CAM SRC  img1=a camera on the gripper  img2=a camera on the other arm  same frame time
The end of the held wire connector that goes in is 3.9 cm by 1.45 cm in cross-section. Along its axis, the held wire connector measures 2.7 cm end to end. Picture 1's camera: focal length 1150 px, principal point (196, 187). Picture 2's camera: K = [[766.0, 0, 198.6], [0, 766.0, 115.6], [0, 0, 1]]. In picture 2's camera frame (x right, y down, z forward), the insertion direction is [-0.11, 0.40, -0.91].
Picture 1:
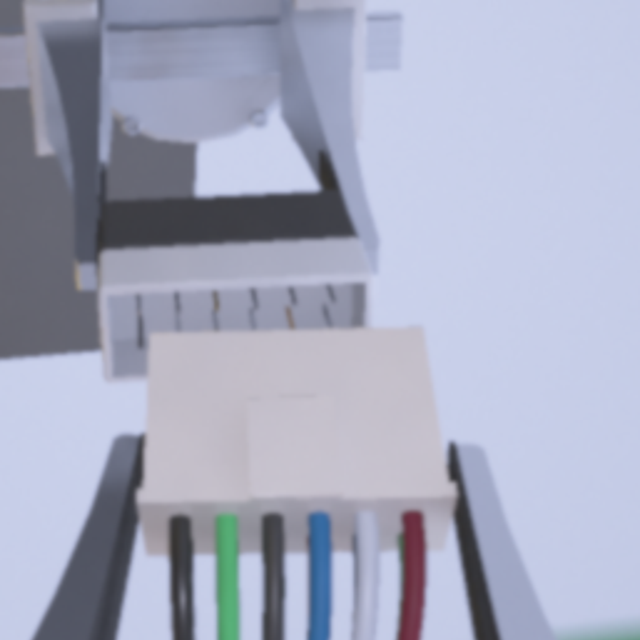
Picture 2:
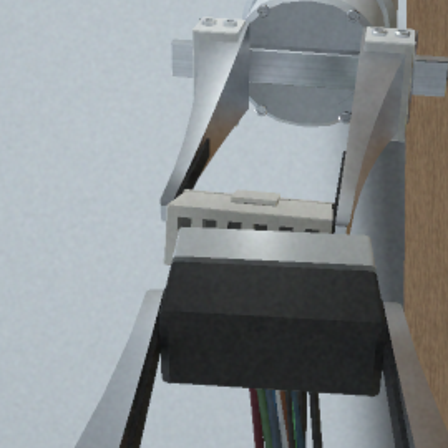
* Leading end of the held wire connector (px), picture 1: (285, 357)
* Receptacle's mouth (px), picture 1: (237, 330)
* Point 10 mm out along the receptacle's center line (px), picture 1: (243, 367)
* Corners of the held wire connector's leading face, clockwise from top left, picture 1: (149, 331), (423, 325), (413, 382), (156, 388)
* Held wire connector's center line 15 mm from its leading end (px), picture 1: (290, 448)
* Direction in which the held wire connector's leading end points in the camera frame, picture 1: [0.00, -0.73, 0.68]
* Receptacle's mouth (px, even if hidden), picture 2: (272, 263)
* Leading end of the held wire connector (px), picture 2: (246, 242)
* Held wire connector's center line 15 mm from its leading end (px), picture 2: (252, 231)
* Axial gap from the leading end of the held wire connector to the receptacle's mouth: 7.9 mm
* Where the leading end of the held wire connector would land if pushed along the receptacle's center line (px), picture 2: (244, 262)
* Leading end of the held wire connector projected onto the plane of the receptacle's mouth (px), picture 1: (278, 328)

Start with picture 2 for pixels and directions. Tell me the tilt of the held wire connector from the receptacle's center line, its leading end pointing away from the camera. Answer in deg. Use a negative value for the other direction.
-22

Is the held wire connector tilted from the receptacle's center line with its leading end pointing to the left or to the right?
Left

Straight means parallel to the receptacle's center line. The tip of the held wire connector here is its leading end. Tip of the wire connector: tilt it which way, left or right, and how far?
4° to the right

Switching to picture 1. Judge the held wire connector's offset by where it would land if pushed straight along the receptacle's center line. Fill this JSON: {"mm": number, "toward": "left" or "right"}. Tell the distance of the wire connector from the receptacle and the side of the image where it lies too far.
{"mm": 6.2, "toward": "right"}

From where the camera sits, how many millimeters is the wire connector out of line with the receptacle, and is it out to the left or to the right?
6.2 mm, to the right
